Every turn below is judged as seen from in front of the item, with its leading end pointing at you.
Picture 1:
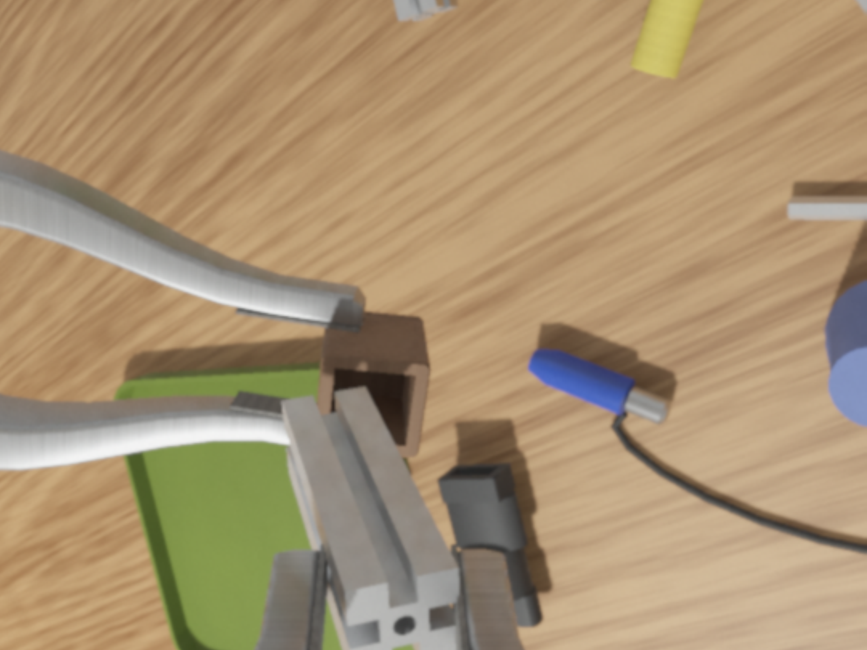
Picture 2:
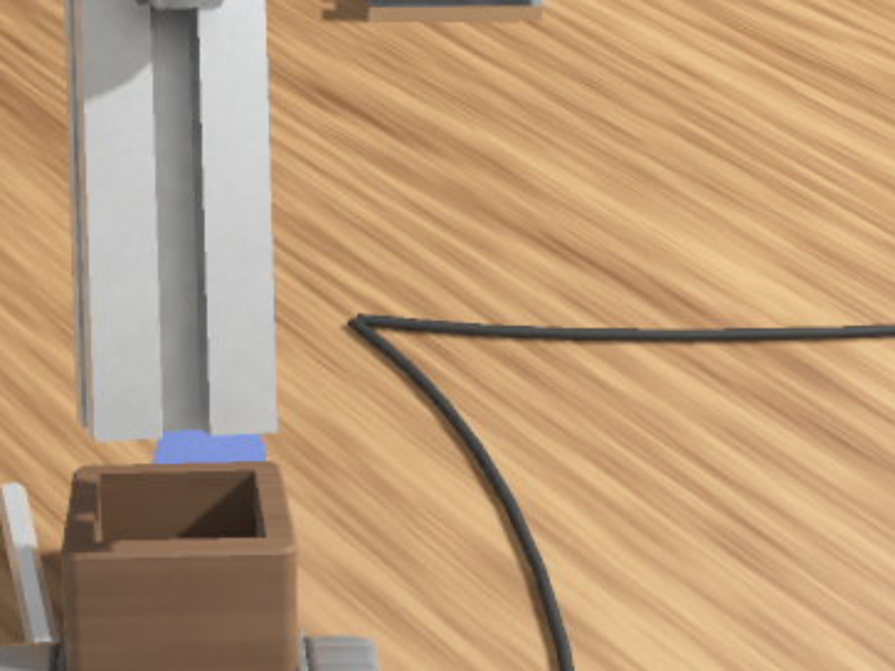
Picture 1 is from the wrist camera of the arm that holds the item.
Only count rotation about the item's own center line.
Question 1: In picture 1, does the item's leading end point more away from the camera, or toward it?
away
